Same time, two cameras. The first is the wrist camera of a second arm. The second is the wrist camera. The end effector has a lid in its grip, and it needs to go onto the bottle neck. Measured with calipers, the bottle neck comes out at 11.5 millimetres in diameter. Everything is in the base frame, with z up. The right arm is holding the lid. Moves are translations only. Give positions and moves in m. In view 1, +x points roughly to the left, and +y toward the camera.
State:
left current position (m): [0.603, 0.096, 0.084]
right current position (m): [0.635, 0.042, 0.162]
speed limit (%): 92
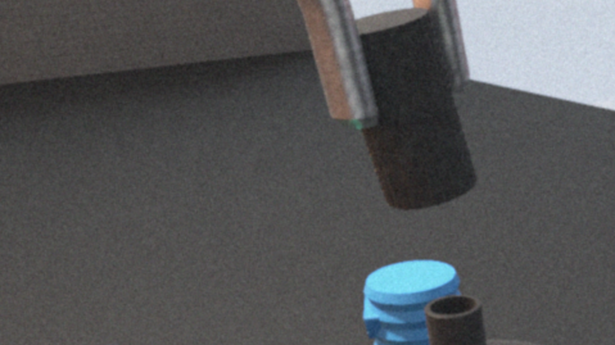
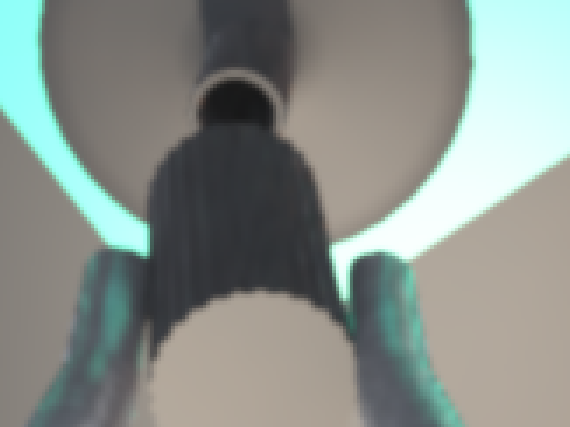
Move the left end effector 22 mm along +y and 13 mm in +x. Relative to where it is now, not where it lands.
[0.013, 0.022, 0.000]

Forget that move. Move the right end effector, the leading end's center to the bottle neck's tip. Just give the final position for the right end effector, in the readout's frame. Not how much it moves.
[0.634, 0.040, 0.137]
